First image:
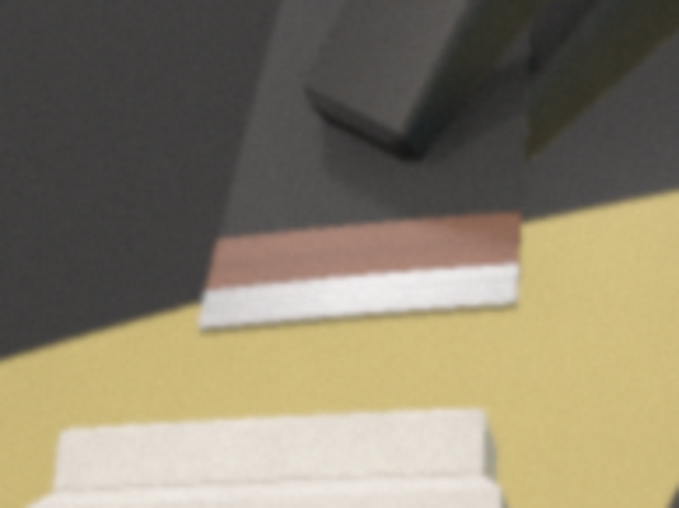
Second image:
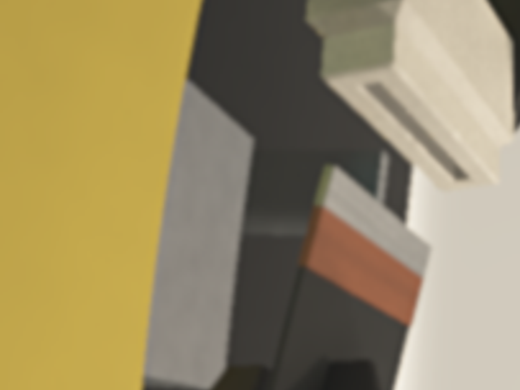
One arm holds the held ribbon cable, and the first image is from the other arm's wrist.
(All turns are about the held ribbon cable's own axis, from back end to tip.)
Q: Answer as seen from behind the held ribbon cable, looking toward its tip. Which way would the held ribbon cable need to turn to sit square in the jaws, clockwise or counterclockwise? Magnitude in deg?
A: 11.4 deg clockwise

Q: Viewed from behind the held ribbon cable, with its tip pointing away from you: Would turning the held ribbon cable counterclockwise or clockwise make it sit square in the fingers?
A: Clockwise

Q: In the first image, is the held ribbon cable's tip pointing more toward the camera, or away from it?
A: Toward
